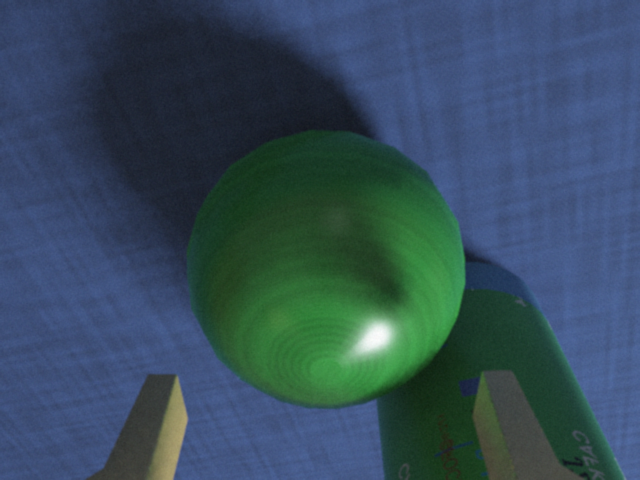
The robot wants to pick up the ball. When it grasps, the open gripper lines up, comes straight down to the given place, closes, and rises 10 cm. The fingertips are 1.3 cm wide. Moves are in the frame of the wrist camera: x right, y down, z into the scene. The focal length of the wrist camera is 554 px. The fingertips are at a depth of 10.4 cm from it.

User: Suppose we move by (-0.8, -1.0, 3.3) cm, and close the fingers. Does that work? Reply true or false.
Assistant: false

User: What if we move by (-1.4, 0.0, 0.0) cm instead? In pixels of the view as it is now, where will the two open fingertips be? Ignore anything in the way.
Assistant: (107, 397) and (401, 395)

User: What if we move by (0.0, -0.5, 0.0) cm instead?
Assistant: (182, 372) and (477, 369)
